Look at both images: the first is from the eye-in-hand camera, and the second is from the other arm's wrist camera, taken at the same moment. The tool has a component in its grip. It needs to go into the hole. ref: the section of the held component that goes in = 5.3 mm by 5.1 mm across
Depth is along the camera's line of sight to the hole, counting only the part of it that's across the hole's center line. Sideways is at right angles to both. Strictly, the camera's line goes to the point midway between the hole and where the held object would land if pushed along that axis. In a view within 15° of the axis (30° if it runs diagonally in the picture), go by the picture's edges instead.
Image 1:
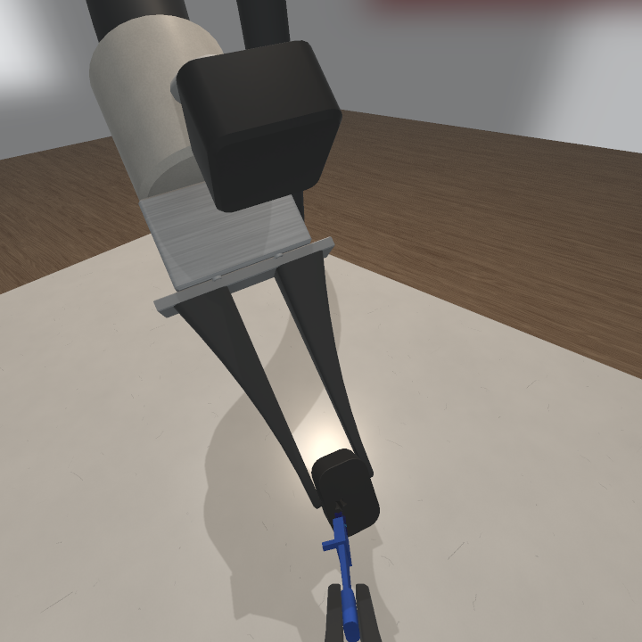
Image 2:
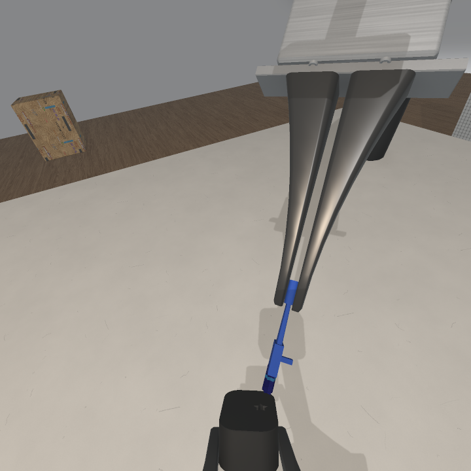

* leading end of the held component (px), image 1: (339, 516)
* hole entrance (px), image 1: (340, 504)
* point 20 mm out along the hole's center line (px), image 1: (354, 525)
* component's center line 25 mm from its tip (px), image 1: (343, 557)
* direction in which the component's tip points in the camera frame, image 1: [-0.02, -0.10, 0.99]
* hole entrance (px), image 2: (260, 407)
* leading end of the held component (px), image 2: (266, 392)
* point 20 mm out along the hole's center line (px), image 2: (260, 363)
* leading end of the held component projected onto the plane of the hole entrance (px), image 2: (267, 406)
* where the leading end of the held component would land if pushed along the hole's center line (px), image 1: (335, 509)

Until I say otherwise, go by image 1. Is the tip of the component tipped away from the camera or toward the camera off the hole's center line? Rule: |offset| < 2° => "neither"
neither

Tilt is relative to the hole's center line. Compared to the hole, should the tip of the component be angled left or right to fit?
Left.

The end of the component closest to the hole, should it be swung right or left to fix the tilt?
It should be swung left.

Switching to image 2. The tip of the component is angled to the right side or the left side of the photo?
It is angled to the left side.

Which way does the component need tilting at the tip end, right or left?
Right
